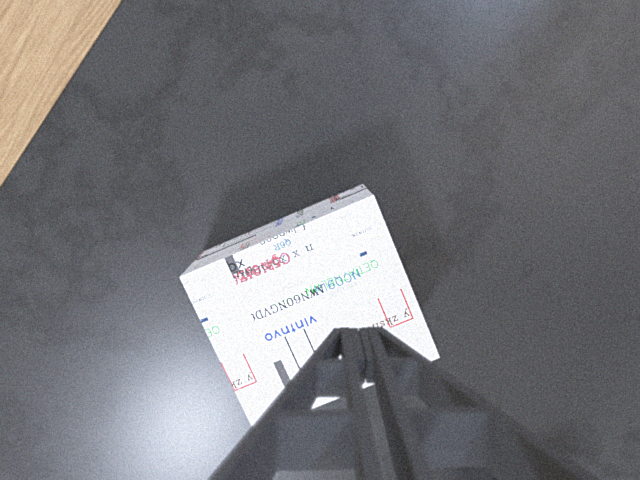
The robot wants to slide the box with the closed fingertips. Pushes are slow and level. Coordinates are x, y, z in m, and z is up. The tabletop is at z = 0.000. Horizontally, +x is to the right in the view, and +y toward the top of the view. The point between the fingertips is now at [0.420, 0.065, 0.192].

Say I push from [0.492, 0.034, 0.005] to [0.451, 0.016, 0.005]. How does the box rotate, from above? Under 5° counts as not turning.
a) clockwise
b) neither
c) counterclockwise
a
